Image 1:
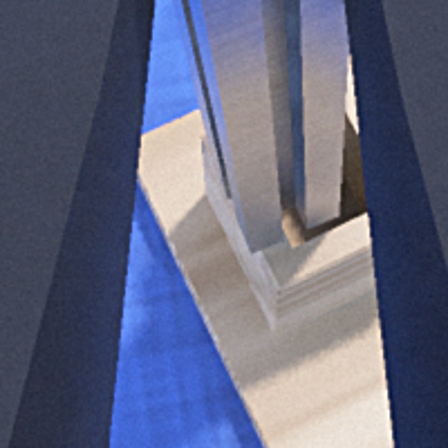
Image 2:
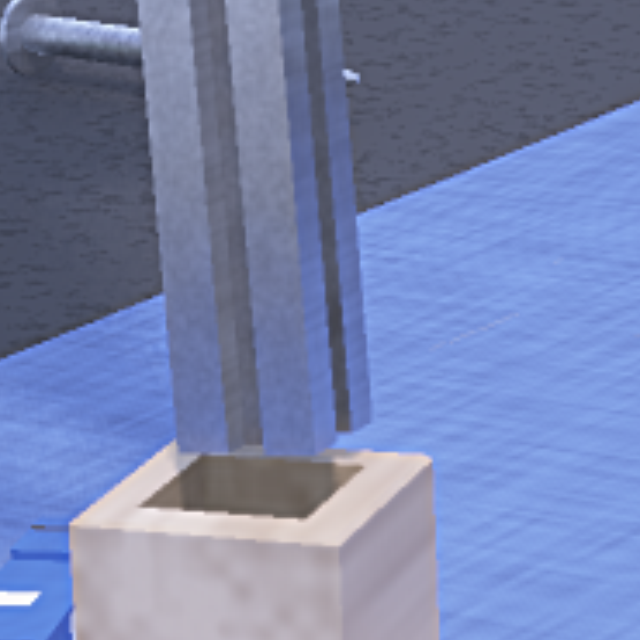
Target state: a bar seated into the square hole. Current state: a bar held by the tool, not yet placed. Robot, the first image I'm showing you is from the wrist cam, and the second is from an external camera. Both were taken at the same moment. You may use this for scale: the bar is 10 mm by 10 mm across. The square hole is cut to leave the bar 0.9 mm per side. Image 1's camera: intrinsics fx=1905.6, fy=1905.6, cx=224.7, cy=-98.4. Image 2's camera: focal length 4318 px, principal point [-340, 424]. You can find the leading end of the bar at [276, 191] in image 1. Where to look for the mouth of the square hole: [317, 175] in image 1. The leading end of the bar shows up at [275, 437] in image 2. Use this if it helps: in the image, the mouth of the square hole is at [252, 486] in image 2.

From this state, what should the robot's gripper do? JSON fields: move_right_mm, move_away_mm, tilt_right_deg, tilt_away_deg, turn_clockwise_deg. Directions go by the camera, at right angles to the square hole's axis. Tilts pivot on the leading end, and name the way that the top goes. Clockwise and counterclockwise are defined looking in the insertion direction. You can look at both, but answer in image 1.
{"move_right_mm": 4.3, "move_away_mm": 2.7, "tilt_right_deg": 1, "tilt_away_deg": 5, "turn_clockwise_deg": -3}
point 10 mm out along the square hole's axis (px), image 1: [321, 147]
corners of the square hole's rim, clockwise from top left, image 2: [137, 507], [202, 454], [366, 465], [305, 519]
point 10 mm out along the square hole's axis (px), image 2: [245, 341]
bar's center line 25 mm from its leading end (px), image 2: [244, 70]
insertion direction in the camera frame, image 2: [0.09, 0.96, 0.28]
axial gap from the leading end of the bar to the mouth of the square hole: 1.8 mm
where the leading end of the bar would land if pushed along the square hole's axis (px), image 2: [277, 463]
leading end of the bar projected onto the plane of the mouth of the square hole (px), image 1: [275, 196]
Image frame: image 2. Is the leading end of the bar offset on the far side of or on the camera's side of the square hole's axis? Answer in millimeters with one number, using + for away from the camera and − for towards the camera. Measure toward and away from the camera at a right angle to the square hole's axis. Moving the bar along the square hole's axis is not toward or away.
4.8
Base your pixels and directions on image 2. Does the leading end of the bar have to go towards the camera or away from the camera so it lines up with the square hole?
towards
